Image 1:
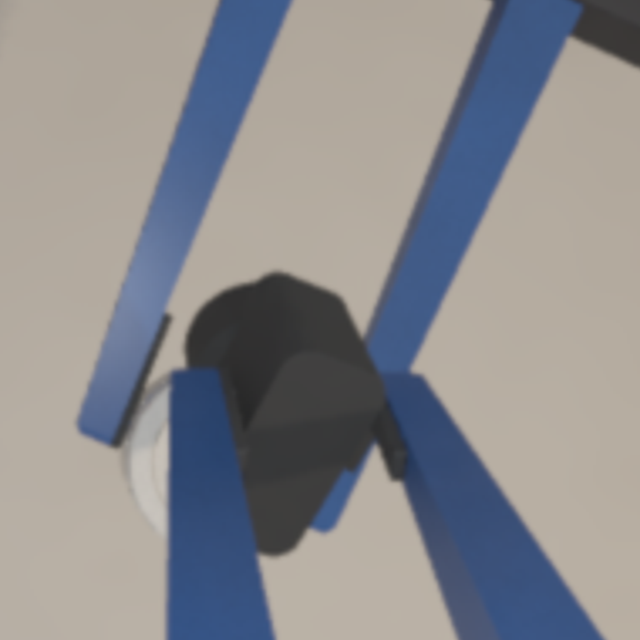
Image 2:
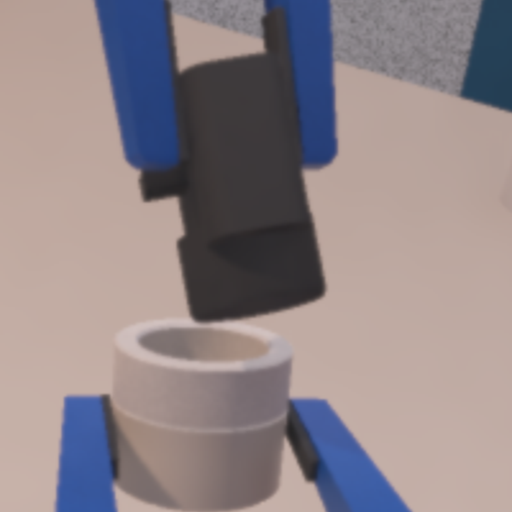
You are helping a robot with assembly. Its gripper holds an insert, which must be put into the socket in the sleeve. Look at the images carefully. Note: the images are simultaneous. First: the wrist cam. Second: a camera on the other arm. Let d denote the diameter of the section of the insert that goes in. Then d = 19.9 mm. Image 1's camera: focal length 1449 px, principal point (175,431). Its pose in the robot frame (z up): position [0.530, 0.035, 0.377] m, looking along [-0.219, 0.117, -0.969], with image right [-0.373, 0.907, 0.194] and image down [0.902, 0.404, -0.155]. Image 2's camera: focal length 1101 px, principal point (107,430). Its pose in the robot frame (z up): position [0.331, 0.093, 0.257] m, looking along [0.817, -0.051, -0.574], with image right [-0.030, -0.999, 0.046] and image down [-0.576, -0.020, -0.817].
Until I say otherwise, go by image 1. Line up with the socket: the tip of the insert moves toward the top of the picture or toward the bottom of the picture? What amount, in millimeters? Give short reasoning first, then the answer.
Tip at (252,342), socket at (224,464)
Gap along the axis ≈ 10.3 mm
Pushed straight in, it lands at (242,341)
Its miss has a component of 122.1 px toward the top of the picture
Scale that way ≈ 6.69 px/mm
Offset = 122.1 / 6.69 = 18.3 mm
So: down, 18.3 mm

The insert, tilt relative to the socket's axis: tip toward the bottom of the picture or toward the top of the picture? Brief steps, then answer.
Tip at (252,342)
30 mm back along its center line: (289,451)
If it were straight, that would be at (289,344)
The difference has a component of 108.1 px toward the bottom of the picture
At about 8.14 px/mm, that's 108.1 / 8.14 = 13.3 mm
Its tail end leans asin(13.3 / 30) = 26° that way, so its tip points toward the top of the picture
So: up
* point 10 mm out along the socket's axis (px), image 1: (233,470)
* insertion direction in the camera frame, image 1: [-0.10, -0.07, 0.99]
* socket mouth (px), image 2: (203,341)
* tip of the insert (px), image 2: (258,308)
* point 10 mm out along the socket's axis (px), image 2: (207,280)
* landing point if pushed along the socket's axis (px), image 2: (252,376)
